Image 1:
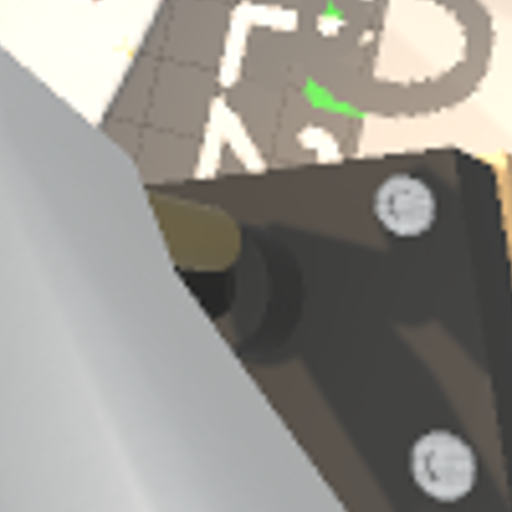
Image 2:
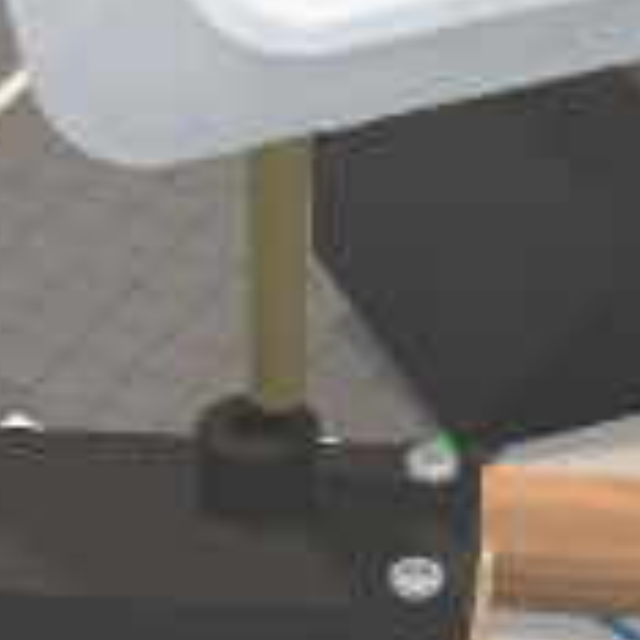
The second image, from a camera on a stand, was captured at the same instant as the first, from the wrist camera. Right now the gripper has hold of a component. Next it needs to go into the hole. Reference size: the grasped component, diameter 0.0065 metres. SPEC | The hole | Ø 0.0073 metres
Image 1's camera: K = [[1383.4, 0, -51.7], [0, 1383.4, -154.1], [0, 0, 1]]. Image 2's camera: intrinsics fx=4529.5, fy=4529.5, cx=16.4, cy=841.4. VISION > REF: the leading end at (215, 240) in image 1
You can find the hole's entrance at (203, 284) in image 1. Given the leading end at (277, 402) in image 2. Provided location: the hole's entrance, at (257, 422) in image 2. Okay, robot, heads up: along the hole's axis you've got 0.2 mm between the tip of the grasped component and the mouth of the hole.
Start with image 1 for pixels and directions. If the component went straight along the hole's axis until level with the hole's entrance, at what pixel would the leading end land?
(216, 240)
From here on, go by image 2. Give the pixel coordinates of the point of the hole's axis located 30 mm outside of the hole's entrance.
(255, 183)
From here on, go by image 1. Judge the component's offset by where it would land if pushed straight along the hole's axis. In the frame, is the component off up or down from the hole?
up
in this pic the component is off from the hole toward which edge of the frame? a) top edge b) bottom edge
a
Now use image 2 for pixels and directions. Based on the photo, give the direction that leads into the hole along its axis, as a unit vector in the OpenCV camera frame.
[0.04, 0.81, 0.58]
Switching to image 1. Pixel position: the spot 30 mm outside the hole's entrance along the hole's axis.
(50, 262)
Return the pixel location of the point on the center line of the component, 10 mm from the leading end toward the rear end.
(171, 231)
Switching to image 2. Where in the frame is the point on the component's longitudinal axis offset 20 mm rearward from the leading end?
(277, 245)
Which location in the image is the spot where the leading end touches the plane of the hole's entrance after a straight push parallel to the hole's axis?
(277, 404)
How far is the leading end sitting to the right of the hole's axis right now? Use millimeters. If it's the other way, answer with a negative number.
2.3
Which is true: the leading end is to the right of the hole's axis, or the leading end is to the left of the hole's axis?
right
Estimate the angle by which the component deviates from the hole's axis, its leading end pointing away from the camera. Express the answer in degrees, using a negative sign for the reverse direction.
0
